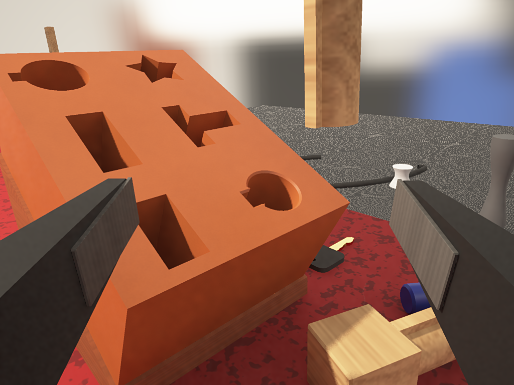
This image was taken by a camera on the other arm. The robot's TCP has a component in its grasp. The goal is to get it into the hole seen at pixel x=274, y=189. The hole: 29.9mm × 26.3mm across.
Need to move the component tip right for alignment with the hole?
No
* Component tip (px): (332, 122)
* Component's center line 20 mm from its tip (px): (332, 76)
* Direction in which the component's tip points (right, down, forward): [0.06, 0.94, 0.34]
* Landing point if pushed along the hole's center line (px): (303, 180)
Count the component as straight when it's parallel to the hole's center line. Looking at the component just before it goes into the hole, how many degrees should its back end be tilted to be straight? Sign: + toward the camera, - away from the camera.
+16°
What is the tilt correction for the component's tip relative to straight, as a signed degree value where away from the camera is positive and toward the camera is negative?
+16°
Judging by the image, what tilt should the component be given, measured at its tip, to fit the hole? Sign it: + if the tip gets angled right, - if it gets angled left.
-25°
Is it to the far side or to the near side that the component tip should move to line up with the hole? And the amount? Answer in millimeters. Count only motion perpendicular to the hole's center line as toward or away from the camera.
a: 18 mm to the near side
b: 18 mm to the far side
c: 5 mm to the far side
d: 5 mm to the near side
a
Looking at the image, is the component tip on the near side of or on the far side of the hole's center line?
Far side
